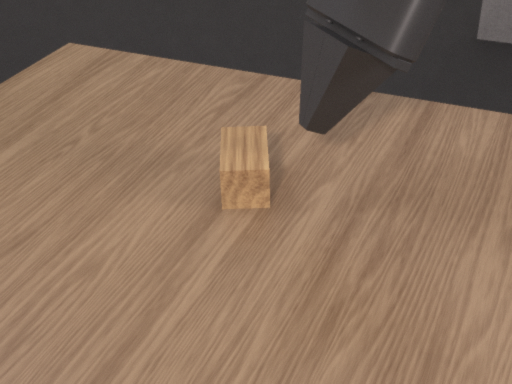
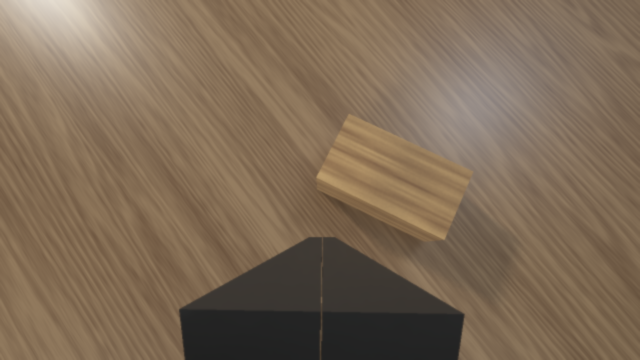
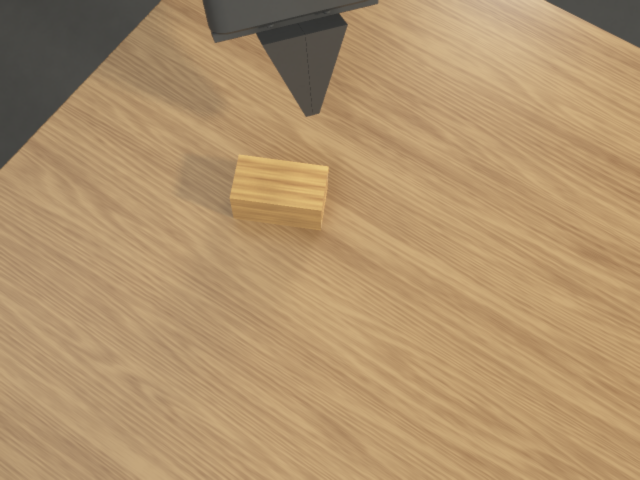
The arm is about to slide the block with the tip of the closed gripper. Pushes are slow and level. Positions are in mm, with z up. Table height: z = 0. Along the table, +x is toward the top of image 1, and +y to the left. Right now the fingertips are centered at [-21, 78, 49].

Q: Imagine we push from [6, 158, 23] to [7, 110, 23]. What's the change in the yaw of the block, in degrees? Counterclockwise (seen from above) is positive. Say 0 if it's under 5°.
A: -61
